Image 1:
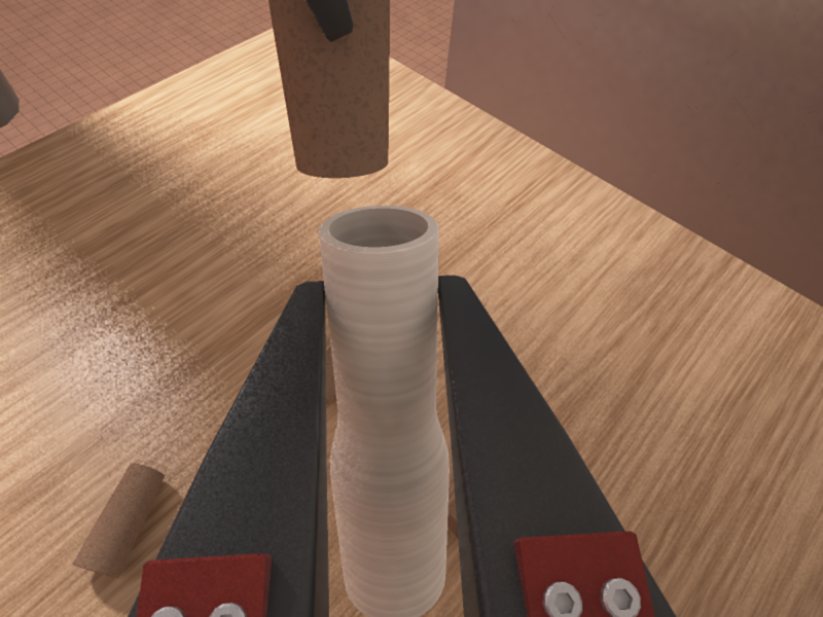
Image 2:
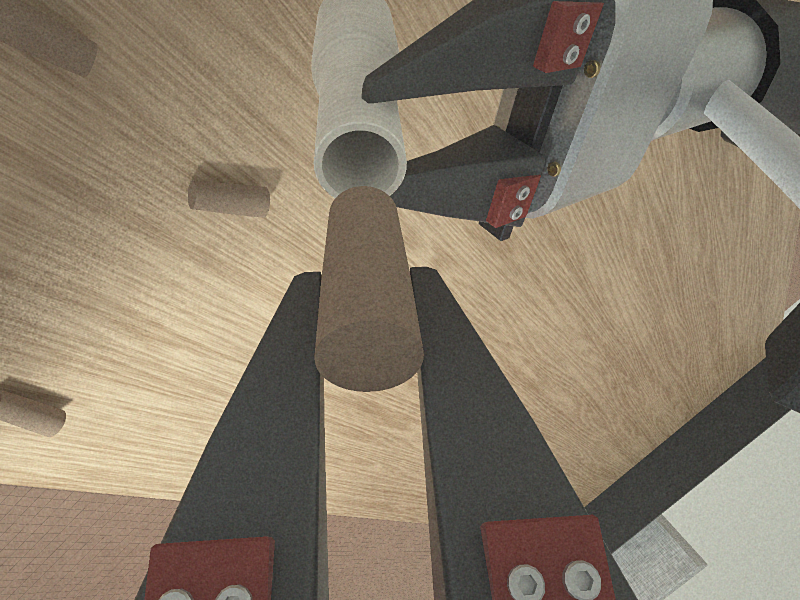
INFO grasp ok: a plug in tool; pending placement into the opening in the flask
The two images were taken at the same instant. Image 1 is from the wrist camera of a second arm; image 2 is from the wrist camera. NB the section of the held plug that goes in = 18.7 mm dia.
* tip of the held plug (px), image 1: (342, 163)
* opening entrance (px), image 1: (378, 226)
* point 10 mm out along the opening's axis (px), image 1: (376, 176)
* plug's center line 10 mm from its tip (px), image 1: (338, 106)
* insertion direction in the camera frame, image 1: [0.02, 0.85, 0.52]
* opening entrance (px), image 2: (360, 166)
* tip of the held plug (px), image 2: (363, 215)
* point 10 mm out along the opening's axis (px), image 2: (361, 187)
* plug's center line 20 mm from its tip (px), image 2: (365, 269)
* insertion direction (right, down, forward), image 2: [-0.06, -0.69, 0.72]
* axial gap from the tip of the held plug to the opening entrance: 13 mm
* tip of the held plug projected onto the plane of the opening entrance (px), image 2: (362, 187)
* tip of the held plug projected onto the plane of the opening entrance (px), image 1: (347, 229)
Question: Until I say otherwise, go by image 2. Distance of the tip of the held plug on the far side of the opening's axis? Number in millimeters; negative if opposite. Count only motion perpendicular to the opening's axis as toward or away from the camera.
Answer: 6
